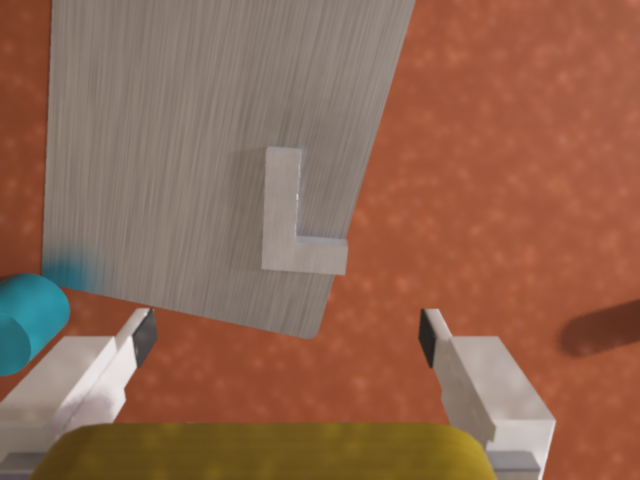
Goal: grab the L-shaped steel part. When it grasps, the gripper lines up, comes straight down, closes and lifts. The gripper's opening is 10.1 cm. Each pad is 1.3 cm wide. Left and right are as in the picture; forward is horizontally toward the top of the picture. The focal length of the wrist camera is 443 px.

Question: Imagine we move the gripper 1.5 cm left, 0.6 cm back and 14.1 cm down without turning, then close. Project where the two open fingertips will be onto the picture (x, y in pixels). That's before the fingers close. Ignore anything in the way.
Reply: (205, 221) and (352, 222)

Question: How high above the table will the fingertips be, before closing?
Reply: 1.8 cm

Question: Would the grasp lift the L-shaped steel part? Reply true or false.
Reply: false

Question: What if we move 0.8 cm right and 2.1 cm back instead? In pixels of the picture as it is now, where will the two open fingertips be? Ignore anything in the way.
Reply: (183, 369) and (435, 368)

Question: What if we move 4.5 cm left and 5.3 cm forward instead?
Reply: (2, 187) and (299, 188)

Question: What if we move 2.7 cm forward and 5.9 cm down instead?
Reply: (189, 211) and (397, 212)

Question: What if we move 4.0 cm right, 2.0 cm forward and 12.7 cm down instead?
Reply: (281, 190) and (440, 190)

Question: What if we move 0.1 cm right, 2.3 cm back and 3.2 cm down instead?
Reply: (186, 329) and (402, 329)

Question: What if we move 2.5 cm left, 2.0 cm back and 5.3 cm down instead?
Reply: (146, 302) and (344, 302)

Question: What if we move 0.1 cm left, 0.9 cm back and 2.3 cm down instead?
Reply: (174, 313) and (404, 314)

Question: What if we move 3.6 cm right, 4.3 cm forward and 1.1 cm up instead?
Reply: (239, 225) and (547, 226)
